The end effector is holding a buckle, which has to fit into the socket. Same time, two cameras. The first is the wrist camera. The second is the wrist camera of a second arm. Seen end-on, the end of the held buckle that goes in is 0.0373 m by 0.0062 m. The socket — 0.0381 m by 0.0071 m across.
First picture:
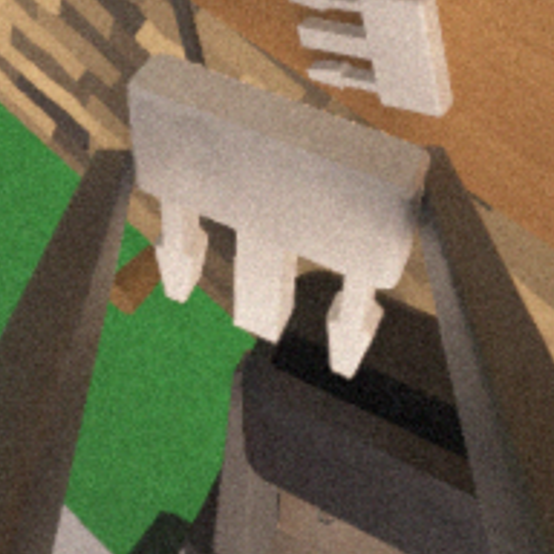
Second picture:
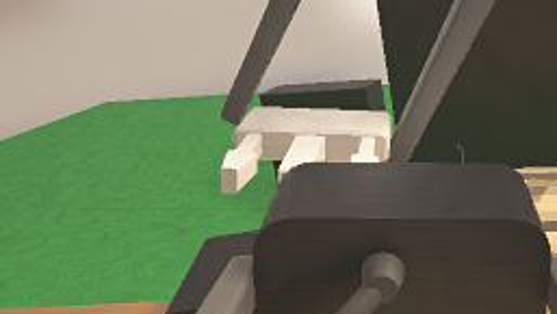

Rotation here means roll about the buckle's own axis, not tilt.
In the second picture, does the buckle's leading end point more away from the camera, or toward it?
toward
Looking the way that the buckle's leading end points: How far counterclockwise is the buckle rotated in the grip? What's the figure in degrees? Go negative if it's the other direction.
-25.3
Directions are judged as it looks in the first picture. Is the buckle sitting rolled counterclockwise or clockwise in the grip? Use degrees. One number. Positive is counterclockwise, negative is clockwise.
-25.3
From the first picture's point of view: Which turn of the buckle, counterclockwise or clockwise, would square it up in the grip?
counterclockwise
